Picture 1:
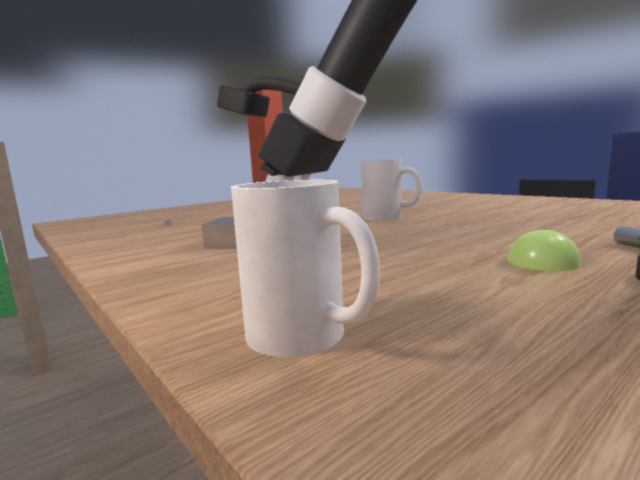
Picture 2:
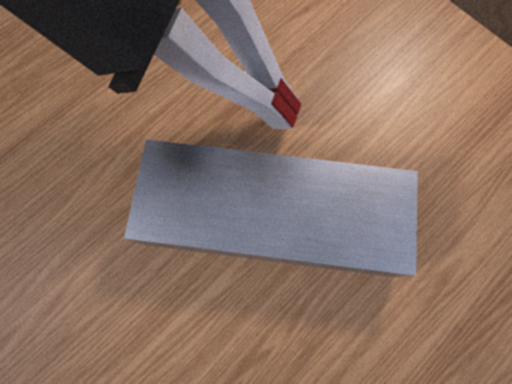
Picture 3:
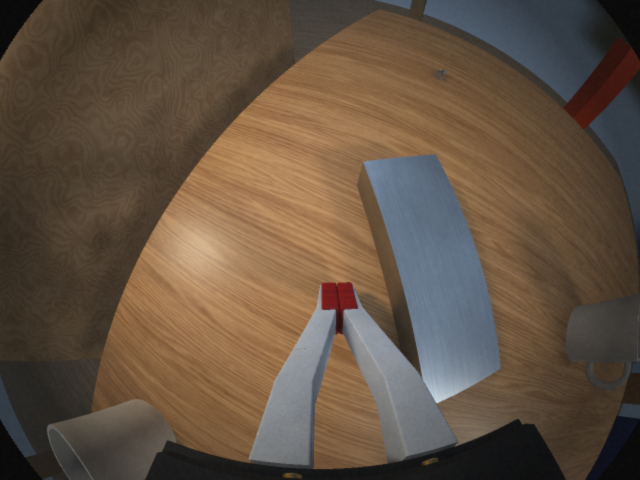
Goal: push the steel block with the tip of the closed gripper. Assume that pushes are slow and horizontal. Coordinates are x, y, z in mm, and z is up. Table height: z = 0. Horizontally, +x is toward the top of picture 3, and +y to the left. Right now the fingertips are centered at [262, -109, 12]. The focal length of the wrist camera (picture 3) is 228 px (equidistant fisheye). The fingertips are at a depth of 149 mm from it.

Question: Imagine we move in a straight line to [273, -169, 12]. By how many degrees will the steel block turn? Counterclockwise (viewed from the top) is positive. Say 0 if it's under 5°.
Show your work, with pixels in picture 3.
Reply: The push goes from [336, 295] to [419, 276].
In picture 3, it goes mostly right.
The center of mass is at [432, 272].
The push's line passes through the center of mass.
Pushing right, through the center of mass, slides it with almost no turn.
Answer: 0
